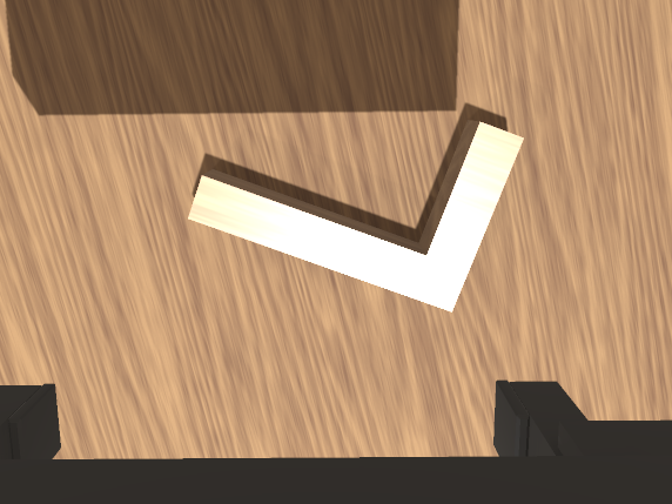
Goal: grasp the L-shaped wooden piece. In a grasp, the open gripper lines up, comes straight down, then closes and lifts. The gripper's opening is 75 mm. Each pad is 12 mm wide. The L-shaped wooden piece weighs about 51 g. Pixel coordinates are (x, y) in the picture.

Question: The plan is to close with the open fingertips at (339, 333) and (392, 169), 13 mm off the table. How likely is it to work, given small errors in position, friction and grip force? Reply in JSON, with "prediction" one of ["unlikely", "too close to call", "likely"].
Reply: {"prediction": "likely"}
